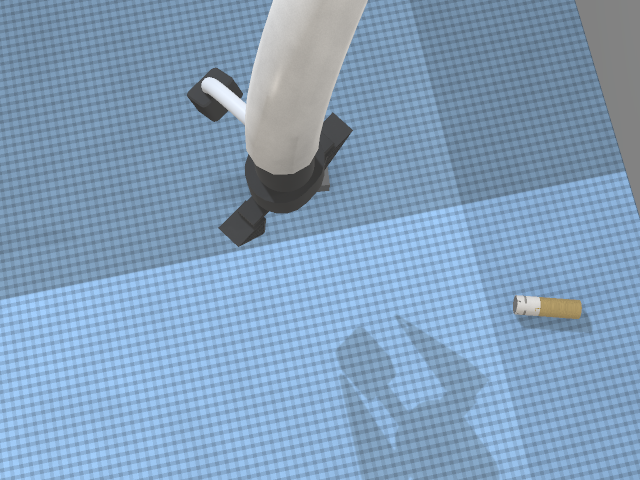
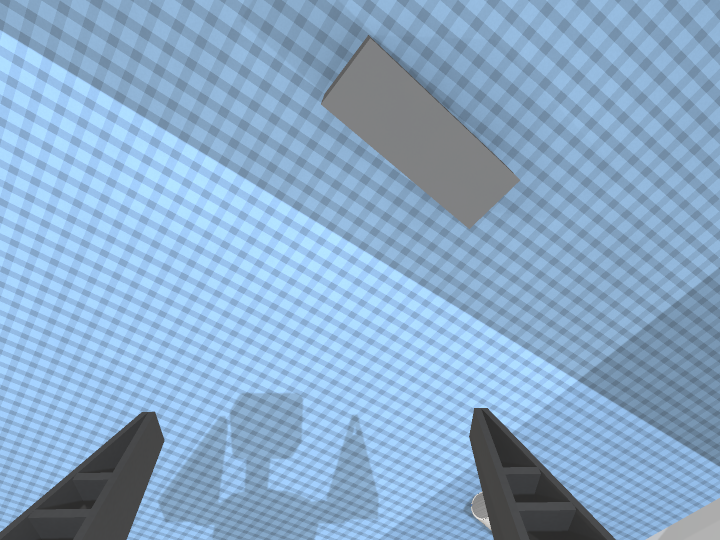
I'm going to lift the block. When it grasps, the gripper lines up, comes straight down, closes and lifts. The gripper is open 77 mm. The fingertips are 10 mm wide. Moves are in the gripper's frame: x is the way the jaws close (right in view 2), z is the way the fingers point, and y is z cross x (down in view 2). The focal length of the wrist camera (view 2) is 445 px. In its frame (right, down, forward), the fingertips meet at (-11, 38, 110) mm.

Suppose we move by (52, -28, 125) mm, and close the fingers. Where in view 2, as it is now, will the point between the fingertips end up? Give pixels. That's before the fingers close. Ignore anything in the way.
(446, 162)

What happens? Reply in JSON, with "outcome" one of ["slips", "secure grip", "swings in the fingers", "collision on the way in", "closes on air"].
{"outcome": "secure grip"}
